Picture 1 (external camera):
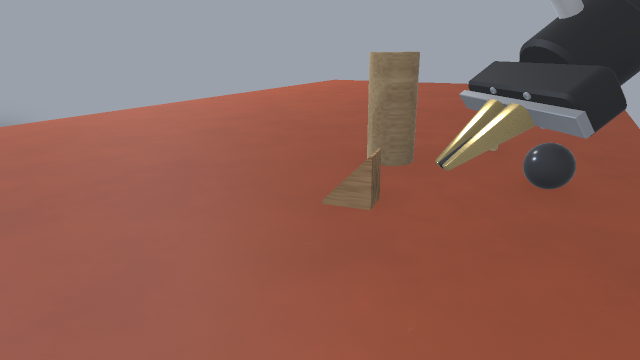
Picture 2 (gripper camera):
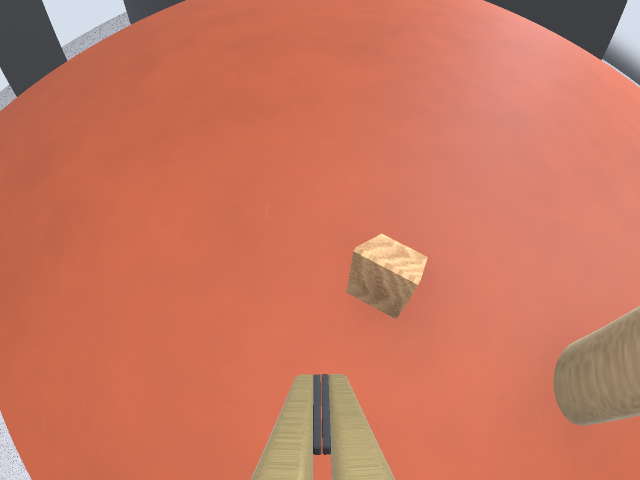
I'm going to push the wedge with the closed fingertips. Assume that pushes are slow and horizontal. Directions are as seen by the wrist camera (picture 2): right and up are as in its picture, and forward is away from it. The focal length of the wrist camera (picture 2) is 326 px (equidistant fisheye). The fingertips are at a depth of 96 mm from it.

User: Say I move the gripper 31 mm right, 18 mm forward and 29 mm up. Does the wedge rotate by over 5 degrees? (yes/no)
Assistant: yes
